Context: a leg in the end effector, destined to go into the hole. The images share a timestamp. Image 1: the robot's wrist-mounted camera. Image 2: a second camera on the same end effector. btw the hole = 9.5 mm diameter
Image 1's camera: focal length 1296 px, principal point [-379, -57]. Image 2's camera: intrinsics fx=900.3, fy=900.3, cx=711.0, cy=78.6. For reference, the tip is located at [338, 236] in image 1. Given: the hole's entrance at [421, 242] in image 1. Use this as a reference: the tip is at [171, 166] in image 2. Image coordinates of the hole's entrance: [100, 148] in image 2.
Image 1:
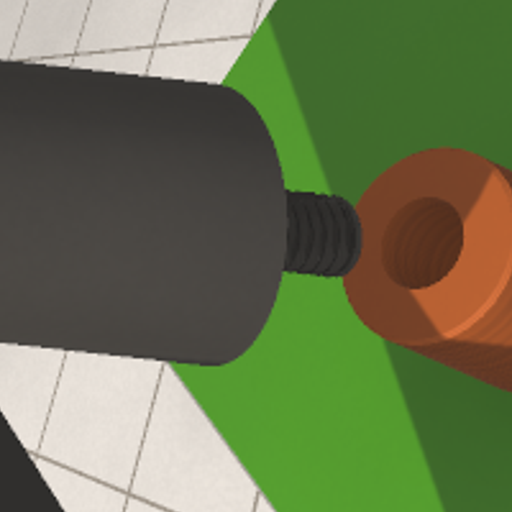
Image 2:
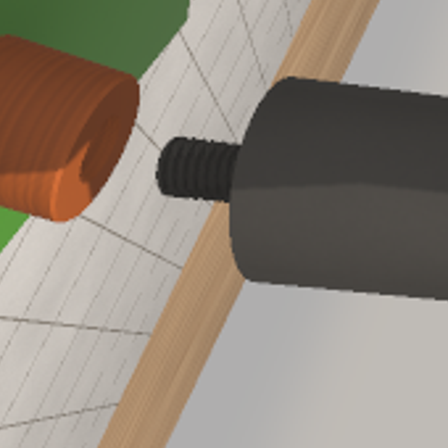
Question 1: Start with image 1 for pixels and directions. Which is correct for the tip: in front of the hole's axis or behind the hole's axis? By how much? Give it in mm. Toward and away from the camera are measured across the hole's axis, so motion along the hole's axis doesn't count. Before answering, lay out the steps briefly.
Image 1: tip at [338, 236], hole at [421, 242]
Image 2: tip at [171, 166], hole at [100, 148]
Let g be the gap along the axis, d the offset away from image 1's camera, and s the offset downward in image 1
s ≈ 2.8 mm
In image 1 it looks 6.2 mm out along the axis: 0.73 g + 0.68 d - 0.01 s = 6.2
In image 2 it looks -0.6 mm across the axis (down is positive): -0.93 d - 0.38 s = -0.6
Solving: g = 9.0 mm, d = -0.5 mm
Final answer: 0.5 mm in front

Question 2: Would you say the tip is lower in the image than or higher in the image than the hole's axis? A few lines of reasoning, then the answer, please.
Tip at [338, 236], hole at [421, 242]
Gap along the axis ≈ 9.1 mm
Pushed straight in, it lands at [412, 270]
Its miss has a component of 28.5 px toward the bottom of the picture
Scale that way ≈ 10.19 px/mm
Offset = 28.5 / 10.19 = 2.8 mm
Final answer: Lower

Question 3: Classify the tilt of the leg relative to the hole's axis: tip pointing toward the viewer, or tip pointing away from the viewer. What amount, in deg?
5° toward

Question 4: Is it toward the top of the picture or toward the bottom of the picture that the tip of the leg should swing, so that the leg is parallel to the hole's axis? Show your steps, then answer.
Tip at [338, 236]
30 mm back along its center line: [38, 203]
If it were straight, that would be at [77, 120]
The difference has a component of 93.2 px toward the bottom of the picture
At about 10.62 px/mm, that's 93.2 / 10.62 = 8.8 mm
Its tail end leans asin(8.8 / 30) = 17° that way, so its tip points toward the top of the picture
Final answer: Down

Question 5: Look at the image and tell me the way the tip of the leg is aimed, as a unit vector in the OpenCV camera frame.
[0.99, 0.12, 0.07]

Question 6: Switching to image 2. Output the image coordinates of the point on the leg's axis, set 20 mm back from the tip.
[330, 183]

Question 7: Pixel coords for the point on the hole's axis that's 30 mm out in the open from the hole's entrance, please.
[334, 221]

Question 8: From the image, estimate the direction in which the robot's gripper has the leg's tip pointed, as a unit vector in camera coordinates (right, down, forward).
[-0.99, -0.12, -0.07]

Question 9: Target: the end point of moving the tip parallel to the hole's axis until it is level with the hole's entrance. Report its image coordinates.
[95, 142]
